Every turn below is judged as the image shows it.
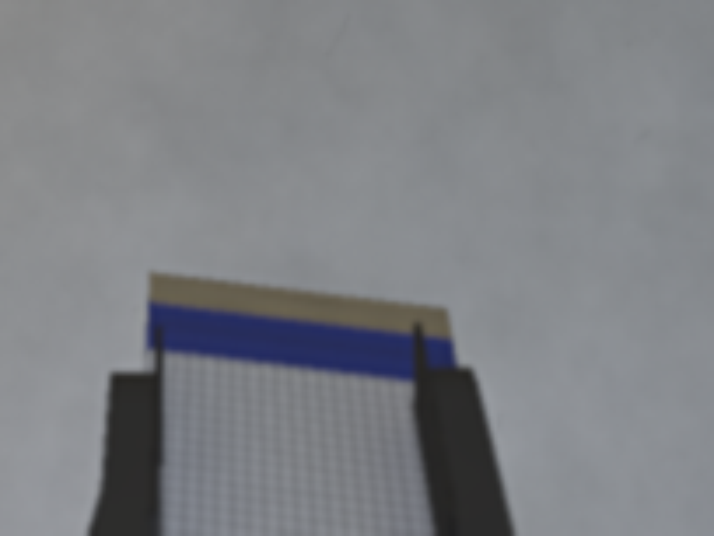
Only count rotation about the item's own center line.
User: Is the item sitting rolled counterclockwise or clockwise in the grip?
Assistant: Clockwise
